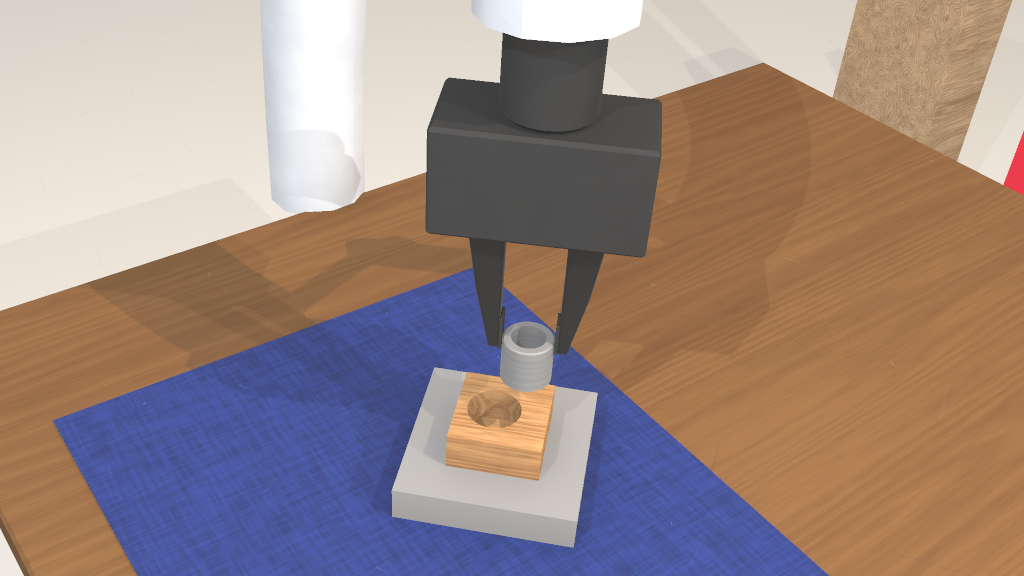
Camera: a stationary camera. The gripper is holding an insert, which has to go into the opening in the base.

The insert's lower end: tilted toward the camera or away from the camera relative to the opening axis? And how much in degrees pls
0 deg
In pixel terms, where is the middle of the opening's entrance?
(494, 409)
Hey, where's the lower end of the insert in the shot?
(525, 374)
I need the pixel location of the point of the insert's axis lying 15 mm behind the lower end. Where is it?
(527, 352)
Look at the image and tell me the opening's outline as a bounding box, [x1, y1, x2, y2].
[467, 390, 521, 428]
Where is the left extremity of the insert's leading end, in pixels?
(499, 372)
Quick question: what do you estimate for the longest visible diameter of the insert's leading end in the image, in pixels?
52
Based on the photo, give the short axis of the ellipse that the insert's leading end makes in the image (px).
34
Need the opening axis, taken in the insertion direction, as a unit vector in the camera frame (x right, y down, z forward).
[-0.06, 0.80, 0.60]
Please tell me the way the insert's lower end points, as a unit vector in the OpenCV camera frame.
[-0.06, 0.80, 0.60]
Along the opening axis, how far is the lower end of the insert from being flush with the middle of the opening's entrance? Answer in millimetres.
25.4 mm
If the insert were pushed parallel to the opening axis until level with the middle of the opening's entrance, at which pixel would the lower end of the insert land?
(522, 410)
